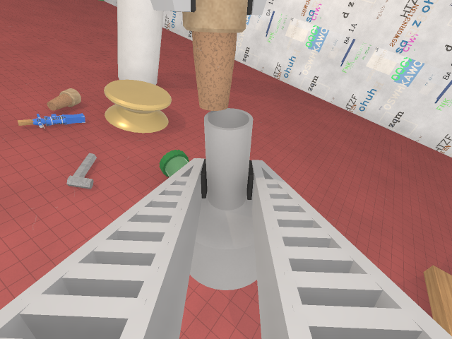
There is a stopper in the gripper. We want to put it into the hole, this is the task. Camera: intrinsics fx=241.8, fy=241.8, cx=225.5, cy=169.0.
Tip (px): [213, 106]
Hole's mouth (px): [228, 118]
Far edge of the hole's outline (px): [228, 109]
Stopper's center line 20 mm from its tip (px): [214, 47]
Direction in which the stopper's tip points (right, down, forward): [-0.04, 0.84, 0.54]
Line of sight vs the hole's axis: 64°
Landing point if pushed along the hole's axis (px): [213, 110]
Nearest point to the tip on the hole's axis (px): [228, 113]
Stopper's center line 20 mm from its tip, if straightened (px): [212, 48]
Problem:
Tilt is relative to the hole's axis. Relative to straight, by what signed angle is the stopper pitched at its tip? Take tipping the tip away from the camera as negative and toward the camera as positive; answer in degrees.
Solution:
+5°
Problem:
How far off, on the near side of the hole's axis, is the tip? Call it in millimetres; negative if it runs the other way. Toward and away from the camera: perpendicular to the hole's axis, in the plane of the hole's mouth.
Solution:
-6.4
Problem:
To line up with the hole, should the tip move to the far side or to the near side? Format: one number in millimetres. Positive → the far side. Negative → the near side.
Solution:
-6.4
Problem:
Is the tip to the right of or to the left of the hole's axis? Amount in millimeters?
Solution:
5.5 mm left
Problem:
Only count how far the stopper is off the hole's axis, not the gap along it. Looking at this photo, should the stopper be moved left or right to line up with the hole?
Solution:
It should be moved right.
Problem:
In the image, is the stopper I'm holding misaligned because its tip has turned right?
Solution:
No
